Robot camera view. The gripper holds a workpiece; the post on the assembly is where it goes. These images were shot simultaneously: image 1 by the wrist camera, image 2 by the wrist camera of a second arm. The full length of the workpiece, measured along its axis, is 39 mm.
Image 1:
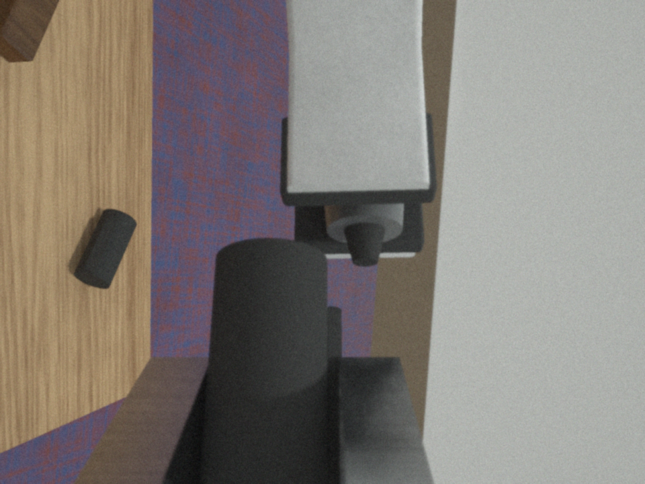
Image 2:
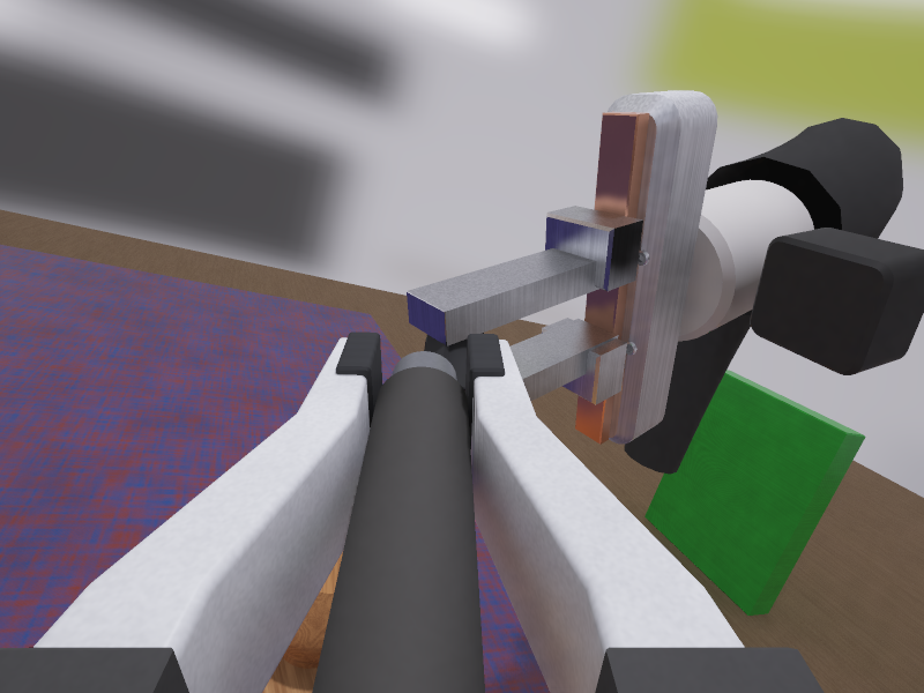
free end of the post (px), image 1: (365, 262)
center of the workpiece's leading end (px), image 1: (271, 259)
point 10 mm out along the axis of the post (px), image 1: (366, 316)
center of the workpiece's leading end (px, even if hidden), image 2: (453, 419)
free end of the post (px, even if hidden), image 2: (425, 365)
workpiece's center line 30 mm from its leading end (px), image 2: (455, 359)
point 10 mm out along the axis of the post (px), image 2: (427, 344)
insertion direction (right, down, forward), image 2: [0.01, 0.46, -0.89]
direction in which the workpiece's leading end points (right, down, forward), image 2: [-0.02, 0.46, -0.89]
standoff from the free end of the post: 1 mm
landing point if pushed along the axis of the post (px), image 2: (453, 423)
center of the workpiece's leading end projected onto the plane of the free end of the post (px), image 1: (272, 251)
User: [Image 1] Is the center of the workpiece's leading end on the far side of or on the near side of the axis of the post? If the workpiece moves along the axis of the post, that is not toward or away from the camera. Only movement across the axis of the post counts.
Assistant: near side
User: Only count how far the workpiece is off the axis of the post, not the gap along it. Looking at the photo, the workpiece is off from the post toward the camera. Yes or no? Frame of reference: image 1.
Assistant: Yes
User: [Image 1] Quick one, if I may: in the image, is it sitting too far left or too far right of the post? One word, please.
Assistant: left
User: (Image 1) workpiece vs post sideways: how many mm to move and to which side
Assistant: 16 mm, right
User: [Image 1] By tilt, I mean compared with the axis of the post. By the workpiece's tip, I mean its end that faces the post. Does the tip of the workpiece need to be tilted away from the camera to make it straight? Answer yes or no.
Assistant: no
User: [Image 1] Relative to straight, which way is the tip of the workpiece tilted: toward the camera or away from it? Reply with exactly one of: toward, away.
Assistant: away
